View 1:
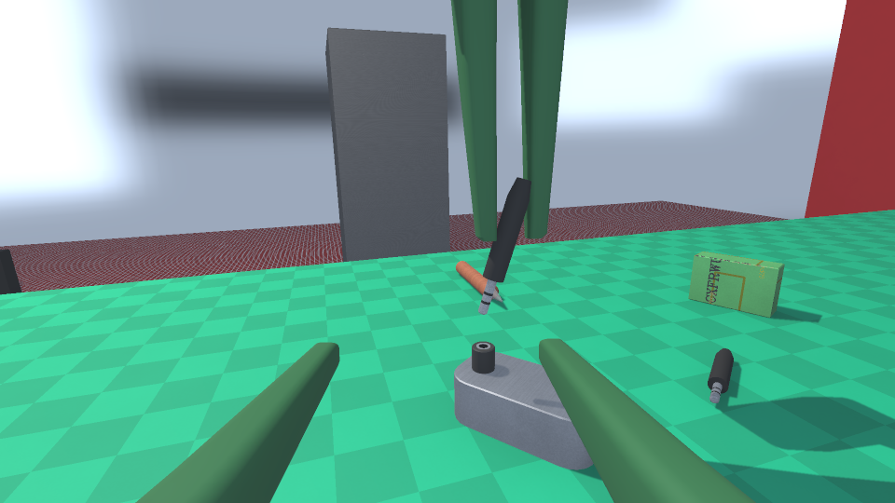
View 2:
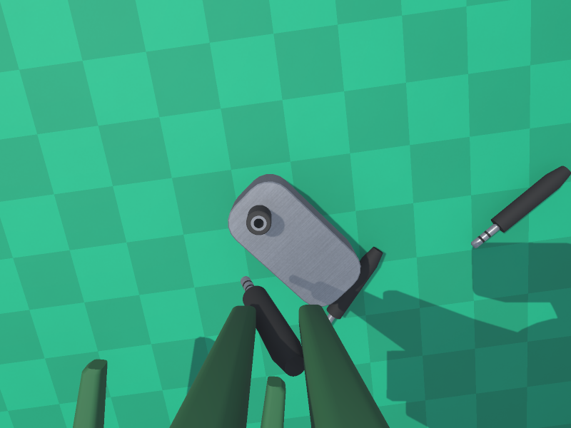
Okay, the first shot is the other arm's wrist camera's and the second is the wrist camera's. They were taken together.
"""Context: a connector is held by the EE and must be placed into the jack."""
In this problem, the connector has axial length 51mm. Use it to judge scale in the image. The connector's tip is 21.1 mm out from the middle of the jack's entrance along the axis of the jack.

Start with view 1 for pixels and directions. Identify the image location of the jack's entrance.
[483, 346]

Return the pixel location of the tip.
[482, 313]

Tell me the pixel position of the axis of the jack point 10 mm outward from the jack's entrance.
[483, 324]

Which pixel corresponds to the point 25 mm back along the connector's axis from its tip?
[501, 250]

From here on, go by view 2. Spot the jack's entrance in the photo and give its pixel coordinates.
[258, 223]

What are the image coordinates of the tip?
[245, 280]

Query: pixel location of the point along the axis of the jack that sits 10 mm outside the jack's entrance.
[257, 230]

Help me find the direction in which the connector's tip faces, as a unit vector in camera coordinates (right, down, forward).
[-0.31, -0.24, 0.92]

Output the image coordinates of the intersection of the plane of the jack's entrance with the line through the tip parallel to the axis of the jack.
[248, 258]

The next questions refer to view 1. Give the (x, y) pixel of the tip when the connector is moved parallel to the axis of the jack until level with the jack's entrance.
[482, 364]

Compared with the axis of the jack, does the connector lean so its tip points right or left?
left

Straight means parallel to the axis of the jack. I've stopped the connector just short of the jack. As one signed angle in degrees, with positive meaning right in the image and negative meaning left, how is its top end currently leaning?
17°

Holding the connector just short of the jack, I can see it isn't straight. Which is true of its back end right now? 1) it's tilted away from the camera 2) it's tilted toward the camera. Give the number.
1

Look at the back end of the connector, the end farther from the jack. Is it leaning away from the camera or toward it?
Away

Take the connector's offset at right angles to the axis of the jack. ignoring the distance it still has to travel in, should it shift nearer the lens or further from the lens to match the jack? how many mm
further from the lens, 14.9 mm

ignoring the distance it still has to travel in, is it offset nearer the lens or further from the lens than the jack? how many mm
nearer the lens, 14.9 mm
